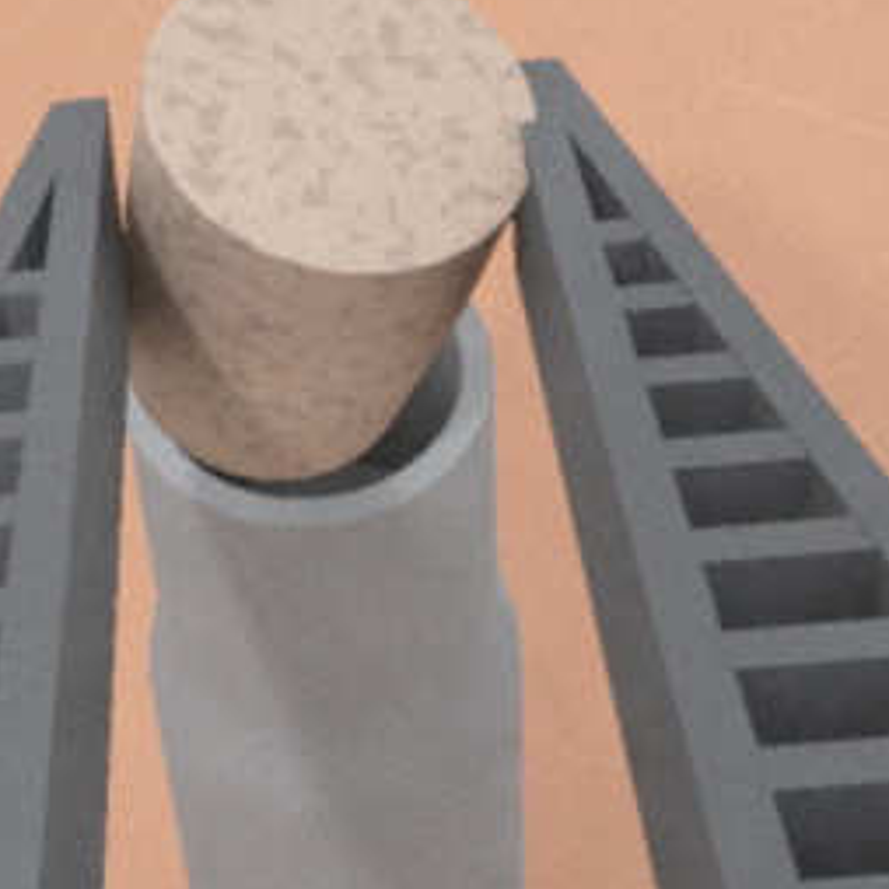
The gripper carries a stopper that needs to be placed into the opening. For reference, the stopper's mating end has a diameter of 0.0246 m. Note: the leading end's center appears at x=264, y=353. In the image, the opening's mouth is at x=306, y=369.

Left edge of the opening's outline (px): x=151, y=386
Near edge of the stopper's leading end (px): x=273, y=479
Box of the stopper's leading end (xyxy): [123, 235, 403, 479]
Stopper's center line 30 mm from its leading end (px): x=339, y=108
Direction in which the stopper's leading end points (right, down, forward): [-0.15, 0.61, 0.78]
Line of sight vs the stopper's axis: 33 deg
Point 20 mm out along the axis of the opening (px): x=290, y=208
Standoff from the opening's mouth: 1.96 cm
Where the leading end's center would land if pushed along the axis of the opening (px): x=282, y=508

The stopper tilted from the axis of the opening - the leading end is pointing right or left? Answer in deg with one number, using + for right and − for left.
-13

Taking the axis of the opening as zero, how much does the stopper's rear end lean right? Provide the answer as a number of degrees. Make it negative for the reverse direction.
13

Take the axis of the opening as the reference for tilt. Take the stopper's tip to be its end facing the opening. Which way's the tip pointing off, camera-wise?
Away from the camera.

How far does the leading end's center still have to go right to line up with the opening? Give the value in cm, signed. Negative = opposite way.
0.31

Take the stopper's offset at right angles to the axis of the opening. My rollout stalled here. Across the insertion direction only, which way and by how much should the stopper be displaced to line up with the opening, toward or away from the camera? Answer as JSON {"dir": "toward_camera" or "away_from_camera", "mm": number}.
{"dir": "away_from_camera", "mm": 13.3}

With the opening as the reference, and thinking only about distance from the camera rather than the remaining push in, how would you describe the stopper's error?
Closer to the camera than the target
